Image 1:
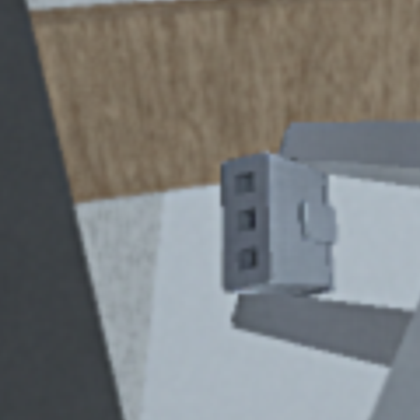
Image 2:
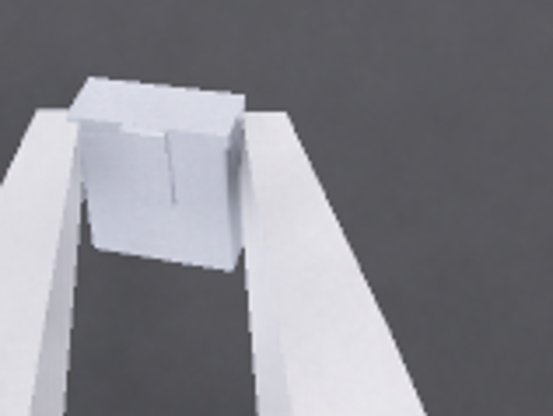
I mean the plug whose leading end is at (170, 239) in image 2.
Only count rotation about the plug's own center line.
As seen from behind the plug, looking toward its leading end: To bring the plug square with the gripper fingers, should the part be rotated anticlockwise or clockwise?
anticlockwise
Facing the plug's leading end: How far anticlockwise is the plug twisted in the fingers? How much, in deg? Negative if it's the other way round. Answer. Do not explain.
18
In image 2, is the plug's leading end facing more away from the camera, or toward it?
away
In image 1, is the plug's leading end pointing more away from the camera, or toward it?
toward
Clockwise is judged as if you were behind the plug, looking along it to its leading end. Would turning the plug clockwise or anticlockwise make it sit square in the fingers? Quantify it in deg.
18° anticlockwise
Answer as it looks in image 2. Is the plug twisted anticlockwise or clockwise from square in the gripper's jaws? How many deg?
18° clockwise
